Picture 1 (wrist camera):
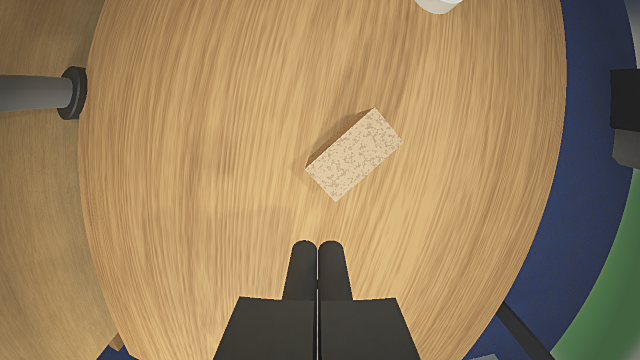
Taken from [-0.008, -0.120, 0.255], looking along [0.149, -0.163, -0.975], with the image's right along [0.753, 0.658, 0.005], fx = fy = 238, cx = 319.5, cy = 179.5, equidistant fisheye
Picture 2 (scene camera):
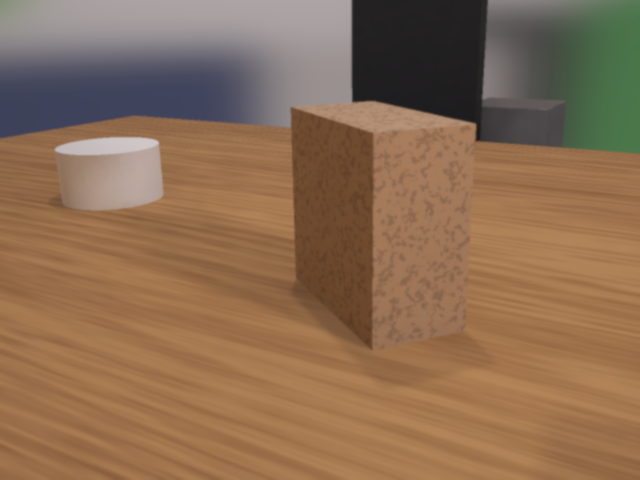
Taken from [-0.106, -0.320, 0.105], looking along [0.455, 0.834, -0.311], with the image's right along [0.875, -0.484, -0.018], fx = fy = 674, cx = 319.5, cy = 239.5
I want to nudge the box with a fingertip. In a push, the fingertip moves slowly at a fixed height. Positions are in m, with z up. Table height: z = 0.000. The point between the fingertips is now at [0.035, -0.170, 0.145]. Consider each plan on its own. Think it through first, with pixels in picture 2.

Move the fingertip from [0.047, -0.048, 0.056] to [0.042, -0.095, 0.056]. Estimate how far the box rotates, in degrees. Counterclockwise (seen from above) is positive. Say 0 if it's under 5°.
Center of mass: [372, 212]
Path: [327, 130] to [373, 146]
Looking along the push, its line passes 0.012 m left of the center of mass.
Pushing on the left turns it clockwise.
Answer: -10

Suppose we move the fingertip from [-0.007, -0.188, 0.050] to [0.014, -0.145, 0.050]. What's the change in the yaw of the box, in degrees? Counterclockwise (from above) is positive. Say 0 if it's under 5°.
Center of mass: [372, 212]
Path: [412, 243] to [386, 197]
Looking along the push, its line passes 0.001 m right of the center of mass.
That leaves almost no lever to turn it.
Answer: 0
